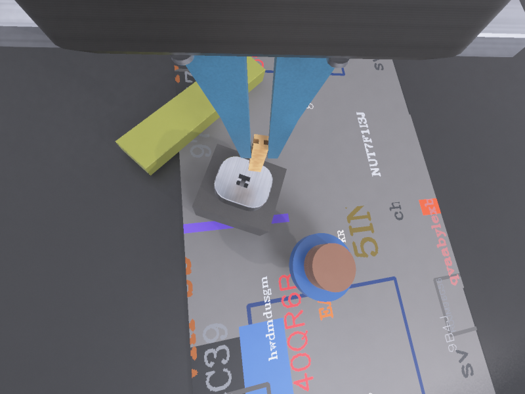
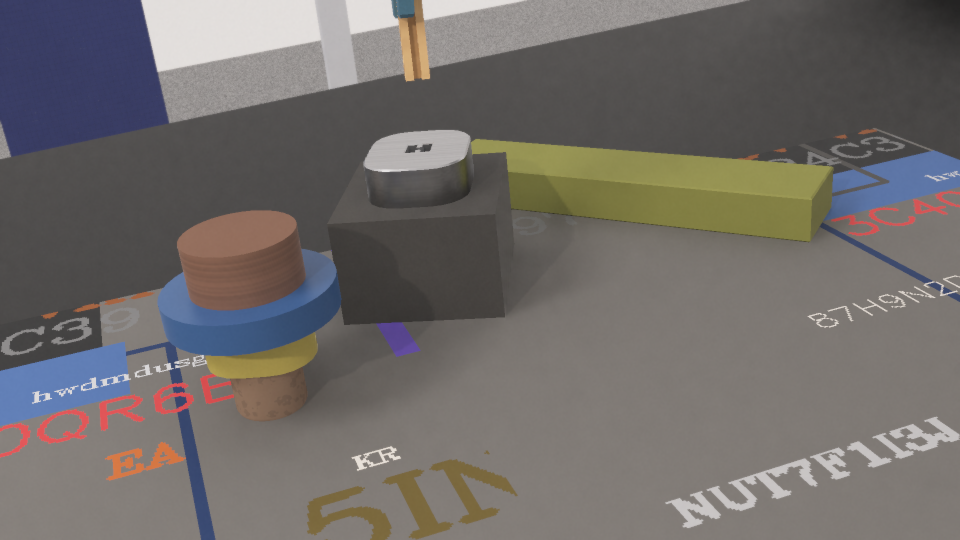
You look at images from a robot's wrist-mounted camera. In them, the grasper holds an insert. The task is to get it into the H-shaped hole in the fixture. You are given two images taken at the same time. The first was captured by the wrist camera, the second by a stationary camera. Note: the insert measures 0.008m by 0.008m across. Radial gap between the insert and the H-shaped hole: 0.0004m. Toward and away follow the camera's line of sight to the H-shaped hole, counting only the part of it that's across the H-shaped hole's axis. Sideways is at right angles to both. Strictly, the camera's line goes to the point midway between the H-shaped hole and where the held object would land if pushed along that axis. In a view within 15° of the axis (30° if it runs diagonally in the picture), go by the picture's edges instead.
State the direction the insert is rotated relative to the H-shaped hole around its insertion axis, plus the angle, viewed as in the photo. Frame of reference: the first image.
counterclockwise, 12.0°
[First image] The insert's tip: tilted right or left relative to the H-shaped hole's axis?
right
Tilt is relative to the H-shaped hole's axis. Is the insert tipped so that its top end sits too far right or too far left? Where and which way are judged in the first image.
left
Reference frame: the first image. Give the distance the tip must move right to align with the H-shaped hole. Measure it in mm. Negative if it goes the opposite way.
-3.4
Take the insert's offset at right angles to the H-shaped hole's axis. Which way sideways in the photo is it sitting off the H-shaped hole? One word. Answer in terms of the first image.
right
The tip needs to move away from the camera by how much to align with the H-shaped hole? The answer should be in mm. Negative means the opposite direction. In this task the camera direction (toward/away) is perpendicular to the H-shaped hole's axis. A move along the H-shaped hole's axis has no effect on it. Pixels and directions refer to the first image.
-3.5
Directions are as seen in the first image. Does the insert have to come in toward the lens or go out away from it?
in
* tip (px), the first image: [255, 165]
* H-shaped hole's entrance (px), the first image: [243, 180]
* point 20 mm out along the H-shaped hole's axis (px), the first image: [247, 171]
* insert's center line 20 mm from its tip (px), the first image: [258, 151]
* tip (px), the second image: [417, 77]
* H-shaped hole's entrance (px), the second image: [418, 147]
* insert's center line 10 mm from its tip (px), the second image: [414, 47]
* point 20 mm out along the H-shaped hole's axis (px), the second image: [411, 91]
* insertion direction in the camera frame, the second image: [0.10, 0.90, 0.42]
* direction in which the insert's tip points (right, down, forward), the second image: [0.09, 0.93, 0.36]
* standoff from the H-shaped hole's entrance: 25.6 mm
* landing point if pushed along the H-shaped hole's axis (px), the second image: [426, 150]
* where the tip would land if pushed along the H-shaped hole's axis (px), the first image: [249, 178]
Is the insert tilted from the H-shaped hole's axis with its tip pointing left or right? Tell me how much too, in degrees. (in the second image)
0.6° left
